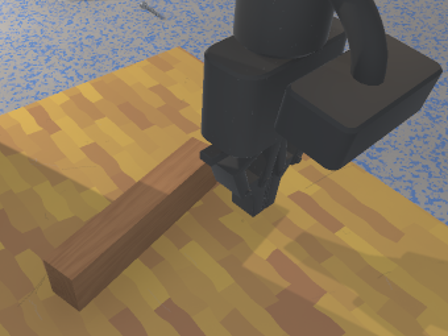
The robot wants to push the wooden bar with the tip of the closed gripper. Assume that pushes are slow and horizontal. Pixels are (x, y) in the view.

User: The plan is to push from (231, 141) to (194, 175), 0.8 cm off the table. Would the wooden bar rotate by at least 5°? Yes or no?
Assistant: No
